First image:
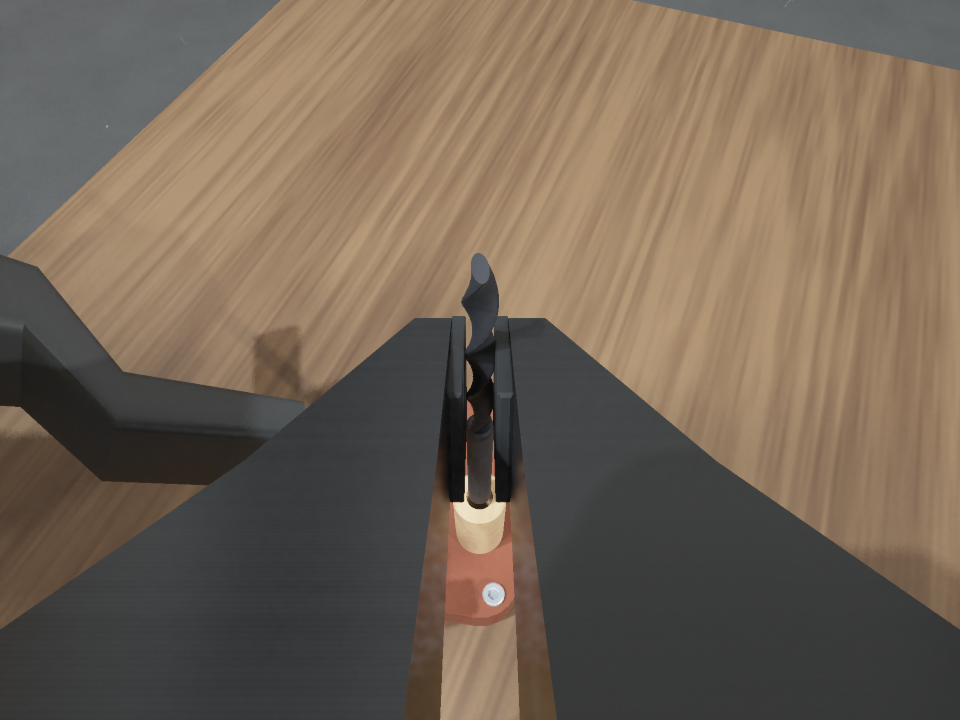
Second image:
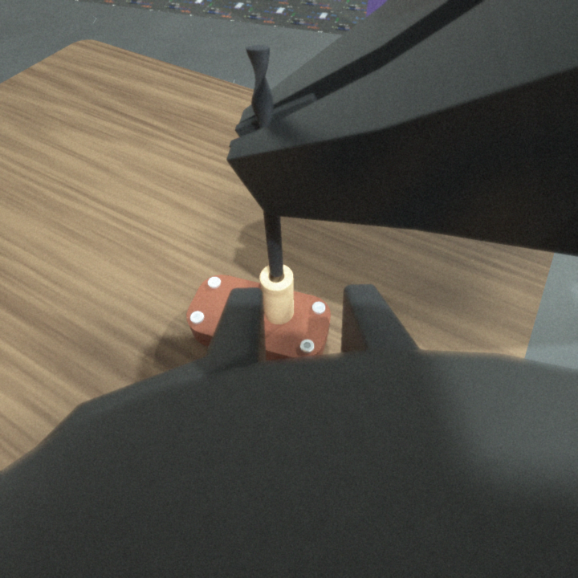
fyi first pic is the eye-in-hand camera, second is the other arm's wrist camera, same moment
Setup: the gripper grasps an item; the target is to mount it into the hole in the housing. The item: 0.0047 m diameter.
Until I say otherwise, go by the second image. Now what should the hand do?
It's lined up and straight, so push it straight in.
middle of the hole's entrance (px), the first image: [479, 496]
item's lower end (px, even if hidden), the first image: [479, 494]
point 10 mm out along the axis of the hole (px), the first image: [479, 479]
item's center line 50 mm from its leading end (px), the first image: [479, 368]
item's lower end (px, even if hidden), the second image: [276, 272]
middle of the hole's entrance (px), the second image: [276, 276]
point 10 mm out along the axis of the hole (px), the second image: [274, 257]
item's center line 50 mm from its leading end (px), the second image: [265, 145]
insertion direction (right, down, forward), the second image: [0.02, 0.56, 0.82]
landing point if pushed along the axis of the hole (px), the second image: [277, 276]
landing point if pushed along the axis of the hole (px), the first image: [479, 497]
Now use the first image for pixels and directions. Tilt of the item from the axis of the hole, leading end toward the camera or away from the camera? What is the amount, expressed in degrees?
0 degrees
